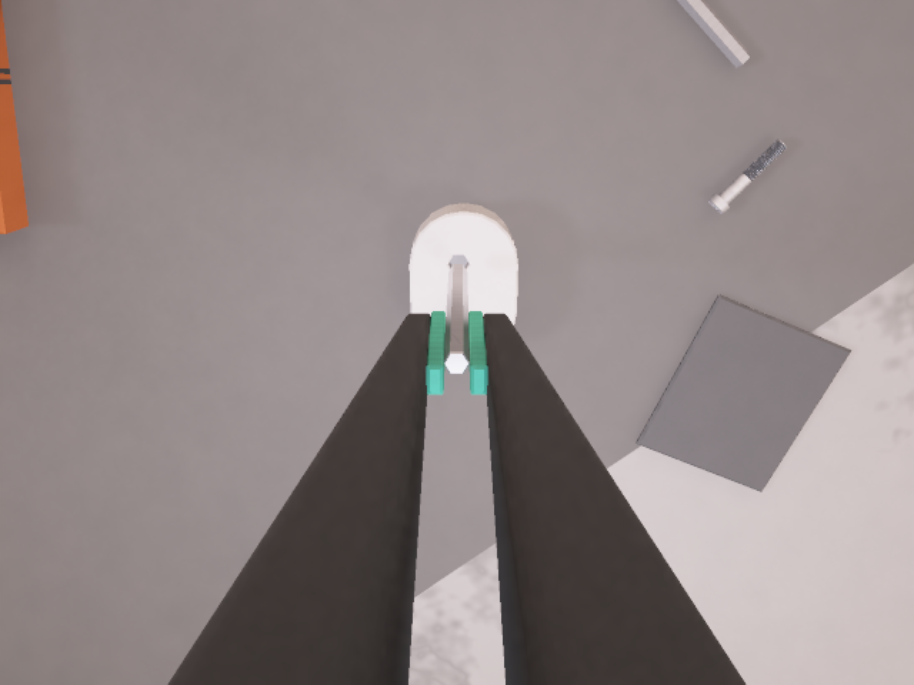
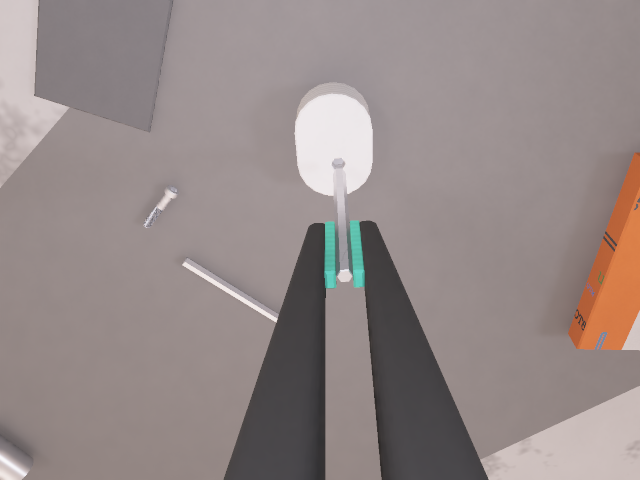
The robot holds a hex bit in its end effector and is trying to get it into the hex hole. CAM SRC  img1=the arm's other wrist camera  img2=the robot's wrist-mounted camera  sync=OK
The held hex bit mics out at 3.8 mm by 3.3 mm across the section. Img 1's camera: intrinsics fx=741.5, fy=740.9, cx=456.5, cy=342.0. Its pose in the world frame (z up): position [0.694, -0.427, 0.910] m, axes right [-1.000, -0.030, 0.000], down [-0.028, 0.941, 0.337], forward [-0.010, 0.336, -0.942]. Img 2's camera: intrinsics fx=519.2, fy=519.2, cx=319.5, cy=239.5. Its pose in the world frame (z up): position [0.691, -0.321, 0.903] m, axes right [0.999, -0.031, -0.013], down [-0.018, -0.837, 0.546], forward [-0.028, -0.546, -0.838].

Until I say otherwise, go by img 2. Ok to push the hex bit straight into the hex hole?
Yes. It's lined up and straight, so slide it straight in.
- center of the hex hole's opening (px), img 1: (458, 264)
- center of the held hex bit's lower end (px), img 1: (458, 271)
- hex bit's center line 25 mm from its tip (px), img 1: (457, 307)
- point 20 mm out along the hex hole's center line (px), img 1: (459, 289)
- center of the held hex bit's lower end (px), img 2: (339, 173)
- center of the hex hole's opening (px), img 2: (338, 164)
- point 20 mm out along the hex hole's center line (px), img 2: (339, 195)
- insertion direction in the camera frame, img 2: [0.01, -0.55, 0.84]
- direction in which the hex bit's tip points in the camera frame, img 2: [0.01, -0.54, 0.84]
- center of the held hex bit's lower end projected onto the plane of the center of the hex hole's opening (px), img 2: (338, 164)
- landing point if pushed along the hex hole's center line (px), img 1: (458, 264)
